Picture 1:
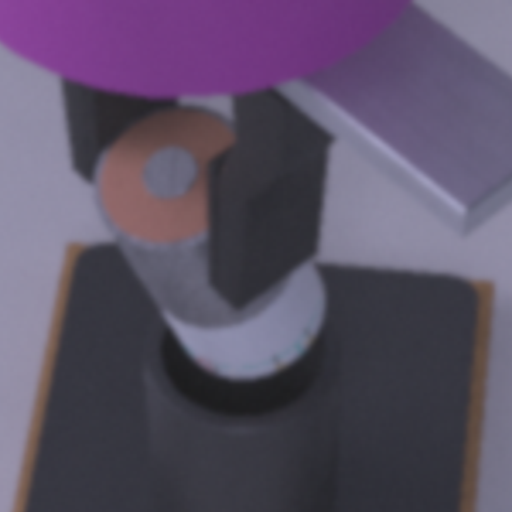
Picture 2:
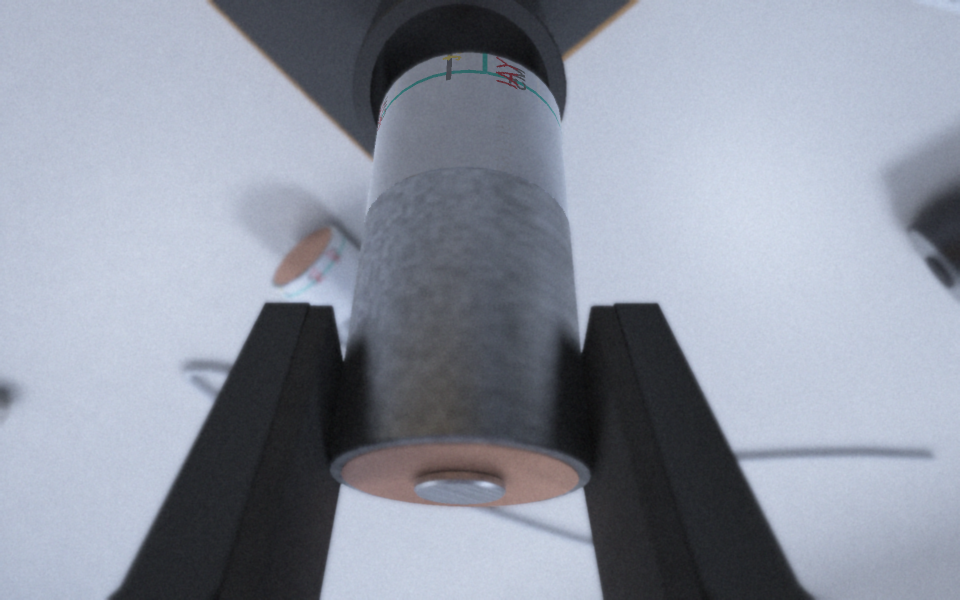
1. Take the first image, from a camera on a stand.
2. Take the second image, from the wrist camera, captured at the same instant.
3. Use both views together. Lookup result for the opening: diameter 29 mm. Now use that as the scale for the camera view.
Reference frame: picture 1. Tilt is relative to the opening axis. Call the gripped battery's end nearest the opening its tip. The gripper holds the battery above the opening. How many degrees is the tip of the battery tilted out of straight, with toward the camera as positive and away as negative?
-12°

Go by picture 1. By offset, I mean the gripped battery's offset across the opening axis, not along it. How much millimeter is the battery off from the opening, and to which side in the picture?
1.5 mm to the right

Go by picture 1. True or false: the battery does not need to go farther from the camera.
False

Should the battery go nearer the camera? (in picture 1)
No

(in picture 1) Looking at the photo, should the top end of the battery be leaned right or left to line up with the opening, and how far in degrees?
Right, 14°

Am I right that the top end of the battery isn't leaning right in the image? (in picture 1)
Yes

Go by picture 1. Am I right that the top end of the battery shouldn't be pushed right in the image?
No
